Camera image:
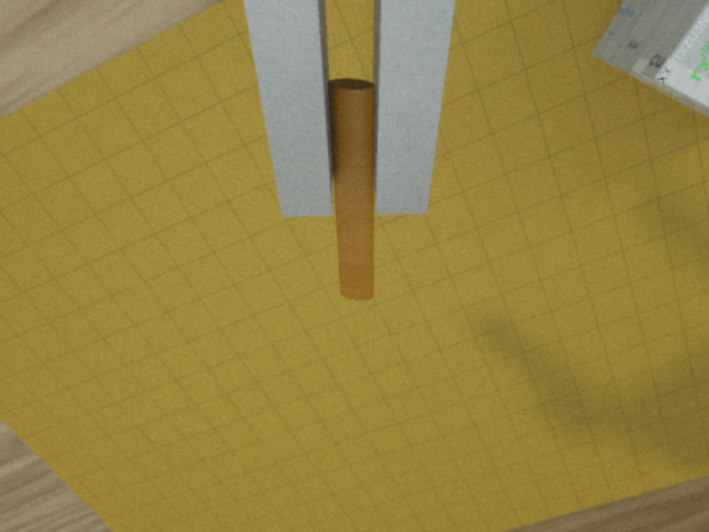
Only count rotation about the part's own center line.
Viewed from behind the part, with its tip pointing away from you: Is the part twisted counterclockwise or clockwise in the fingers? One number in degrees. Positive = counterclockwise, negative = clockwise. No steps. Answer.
-12
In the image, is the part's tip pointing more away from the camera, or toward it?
away
